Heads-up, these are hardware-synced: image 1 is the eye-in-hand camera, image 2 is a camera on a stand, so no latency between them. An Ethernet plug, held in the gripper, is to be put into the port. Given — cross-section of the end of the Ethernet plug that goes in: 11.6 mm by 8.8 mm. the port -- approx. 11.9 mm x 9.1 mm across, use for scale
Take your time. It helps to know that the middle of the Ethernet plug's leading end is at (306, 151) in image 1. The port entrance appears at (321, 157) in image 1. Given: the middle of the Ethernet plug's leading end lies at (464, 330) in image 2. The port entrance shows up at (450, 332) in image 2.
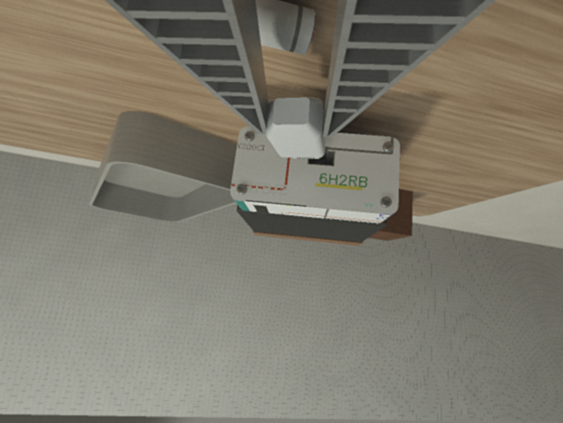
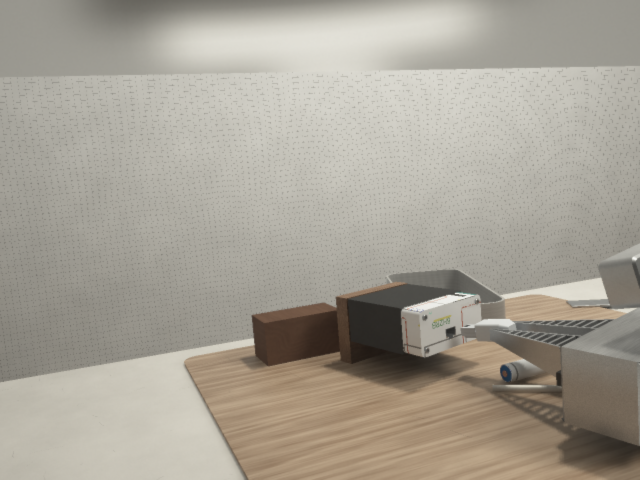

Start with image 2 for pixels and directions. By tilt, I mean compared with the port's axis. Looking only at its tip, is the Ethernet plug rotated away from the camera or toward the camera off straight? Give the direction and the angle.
Toward the camera, 4°

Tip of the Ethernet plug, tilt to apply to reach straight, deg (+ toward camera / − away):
-4°

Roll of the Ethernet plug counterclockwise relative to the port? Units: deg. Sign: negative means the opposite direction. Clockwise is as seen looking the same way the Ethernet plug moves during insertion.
2

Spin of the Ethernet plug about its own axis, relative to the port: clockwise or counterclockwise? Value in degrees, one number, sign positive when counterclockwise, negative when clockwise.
2

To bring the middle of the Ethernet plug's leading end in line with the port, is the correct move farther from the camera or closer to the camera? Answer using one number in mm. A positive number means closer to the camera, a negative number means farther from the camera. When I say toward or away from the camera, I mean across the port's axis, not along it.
6.2

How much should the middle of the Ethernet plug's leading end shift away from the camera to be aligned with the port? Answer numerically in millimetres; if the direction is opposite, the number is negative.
-6.2

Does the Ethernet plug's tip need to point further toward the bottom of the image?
No

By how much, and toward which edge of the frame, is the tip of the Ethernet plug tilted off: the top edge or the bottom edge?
9° toward the bottom edge

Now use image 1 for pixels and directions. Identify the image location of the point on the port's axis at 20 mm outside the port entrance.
(324, 138)

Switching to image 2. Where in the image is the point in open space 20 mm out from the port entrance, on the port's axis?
(470, 335)

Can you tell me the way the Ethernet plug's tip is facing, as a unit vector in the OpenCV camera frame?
[-0.69, 0.11, 0.72]

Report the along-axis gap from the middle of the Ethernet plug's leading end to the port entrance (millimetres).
8.6 mm

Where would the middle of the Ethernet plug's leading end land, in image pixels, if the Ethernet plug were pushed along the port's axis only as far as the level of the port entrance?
(456, 328)

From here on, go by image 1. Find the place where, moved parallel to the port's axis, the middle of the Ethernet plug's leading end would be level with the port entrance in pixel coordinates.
(306, 159)
